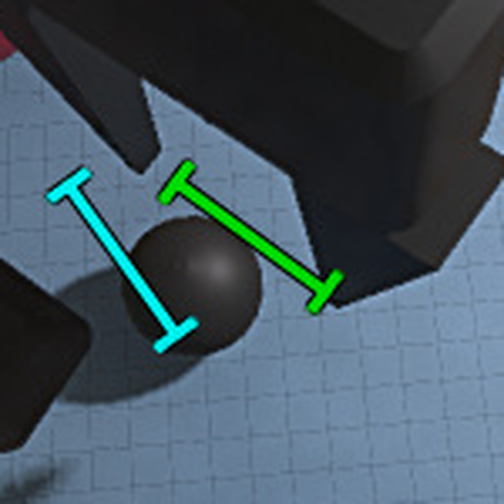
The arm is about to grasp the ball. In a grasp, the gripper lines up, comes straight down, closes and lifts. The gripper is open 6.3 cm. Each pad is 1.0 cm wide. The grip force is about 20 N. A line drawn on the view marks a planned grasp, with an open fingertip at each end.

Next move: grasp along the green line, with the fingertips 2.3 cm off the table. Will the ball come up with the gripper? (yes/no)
no
